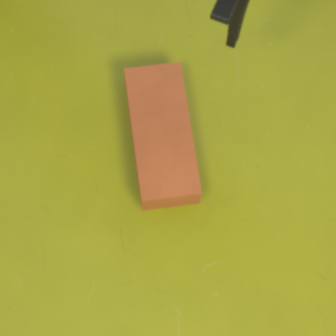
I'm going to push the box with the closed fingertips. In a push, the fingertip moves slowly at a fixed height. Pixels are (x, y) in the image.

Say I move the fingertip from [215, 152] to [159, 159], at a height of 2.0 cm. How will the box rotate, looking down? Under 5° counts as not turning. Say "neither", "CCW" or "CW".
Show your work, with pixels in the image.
In the image, it goes mostly left.
The center of mass is at [161, 135].
The push's line passes below the center of mass.
Pushing left, below the center of mass, turns it clockwise.
Answer: CW
